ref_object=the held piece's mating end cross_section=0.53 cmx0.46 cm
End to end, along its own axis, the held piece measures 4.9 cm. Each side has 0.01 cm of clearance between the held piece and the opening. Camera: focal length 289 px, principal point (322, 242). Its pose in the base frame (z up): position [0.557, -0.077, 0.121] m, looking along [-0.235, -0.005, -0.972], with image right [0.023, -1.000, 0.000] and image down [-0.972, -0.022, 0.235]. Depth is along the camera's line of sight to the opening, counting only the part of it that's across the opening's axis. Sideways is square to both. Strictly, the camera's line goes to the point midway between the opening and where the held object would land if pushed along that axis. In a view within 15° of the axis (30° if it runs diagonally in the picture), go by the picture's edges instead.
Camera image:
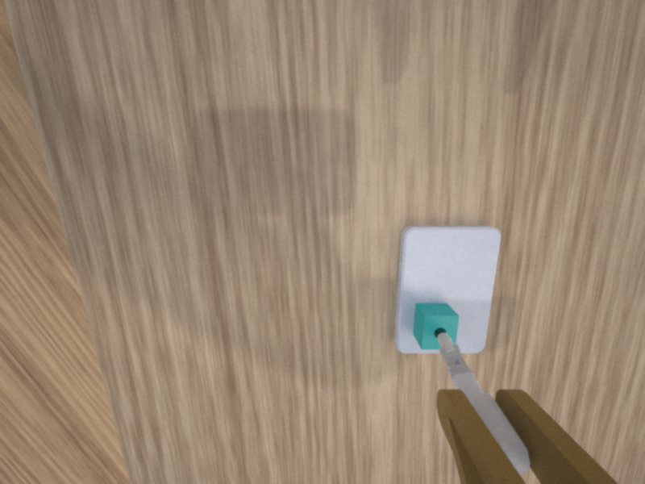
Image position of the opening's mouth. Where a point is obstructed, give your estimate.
(440, 333)

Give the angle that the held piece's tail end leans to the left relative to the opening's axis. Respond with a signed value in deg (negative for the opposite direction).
6

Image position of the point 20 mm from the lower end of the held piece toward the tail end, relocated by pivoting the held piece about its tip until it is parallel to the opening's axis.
(468, 372)

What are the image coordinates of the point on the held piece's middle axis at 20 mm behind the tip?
(460, 372)

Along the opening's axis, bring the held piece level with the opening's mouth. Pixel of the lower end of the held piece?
(441, 335)

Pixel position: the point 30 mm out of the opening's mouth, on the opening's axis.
(480, 388)

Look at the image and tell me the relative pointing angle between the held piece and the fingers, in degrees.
7

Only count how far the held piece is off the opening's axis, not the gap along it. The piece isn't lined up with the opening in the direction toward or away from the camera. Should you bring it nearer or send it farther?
Nearer

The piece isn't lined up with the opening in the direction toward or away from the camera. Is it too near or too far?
Too far

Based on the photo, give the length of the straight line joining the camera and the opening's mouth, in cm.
12.9 cm

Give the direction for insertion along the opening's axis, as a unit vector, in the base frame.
[0.00, 0.00, -1.00]

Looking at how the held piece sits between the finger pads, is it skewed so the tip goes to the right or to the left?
Right

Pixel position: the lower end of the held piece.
(443, 337)

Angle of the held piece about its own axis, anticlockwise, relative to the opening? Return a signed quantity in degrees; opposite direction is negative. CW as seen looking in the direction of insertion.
18

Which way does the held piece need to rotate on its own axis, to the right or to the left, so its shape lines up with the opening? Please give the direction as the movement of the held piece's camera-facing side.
Right

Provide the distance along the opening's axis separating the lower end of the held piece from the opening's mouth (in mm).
1.8

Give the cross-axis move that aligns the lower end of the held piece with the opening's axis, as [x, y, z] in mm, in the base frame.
[1.0, 0.7, 0.0]
